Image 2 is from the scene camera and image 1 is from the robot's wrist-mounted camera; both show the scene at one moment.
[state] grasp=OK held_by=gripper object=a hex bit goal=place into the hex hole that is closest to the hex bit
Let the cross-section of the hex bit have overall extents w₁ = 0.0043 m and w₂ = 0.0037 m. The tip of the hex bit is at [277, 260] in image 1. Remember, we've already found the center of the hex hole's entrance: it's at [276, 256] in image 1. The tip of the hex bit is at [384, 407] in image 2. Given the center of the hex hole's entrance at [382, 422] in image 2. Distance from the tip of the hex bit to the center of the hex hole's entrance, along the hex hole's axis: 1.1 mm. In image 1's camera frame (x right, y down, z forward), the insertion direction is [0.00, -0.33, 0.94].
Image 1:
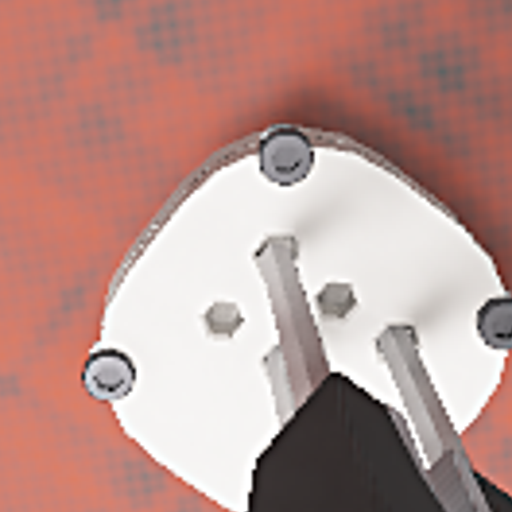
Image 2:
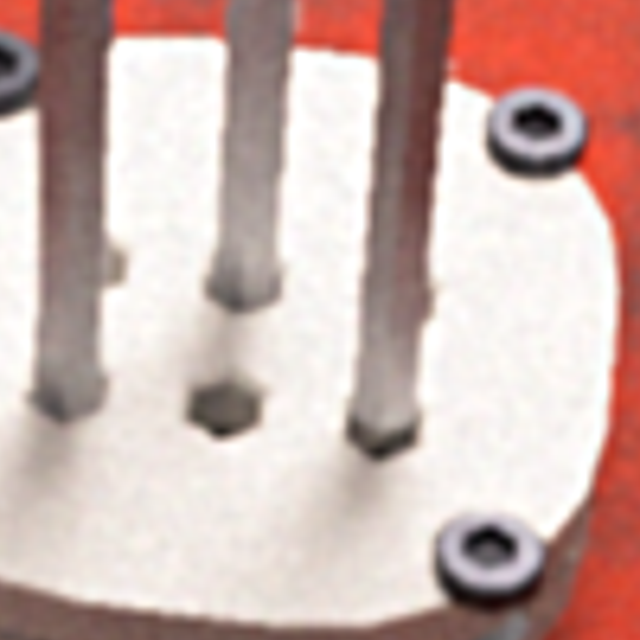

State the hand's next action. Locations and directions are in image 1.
It's lined up and straight, so guide it straight in.
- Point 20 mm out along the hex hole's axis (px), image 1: [293, 316]
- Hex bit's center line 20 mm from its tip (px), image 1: [294, 321]
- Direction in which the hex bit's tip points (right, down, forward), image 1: [-0.01, -0.34, 0.94]
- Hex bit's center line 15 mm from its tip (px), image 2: [400, 220]
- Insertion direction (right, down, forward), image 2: [0.00, 0.68, 0.74]
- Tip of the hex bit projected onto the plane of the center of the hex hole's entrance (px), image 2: [382, 421]
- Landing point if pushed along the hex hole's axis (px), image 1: [276, 256]
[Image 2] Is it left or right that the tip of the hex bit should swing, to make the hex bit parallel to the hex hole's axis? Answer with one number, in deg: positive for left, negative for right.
0
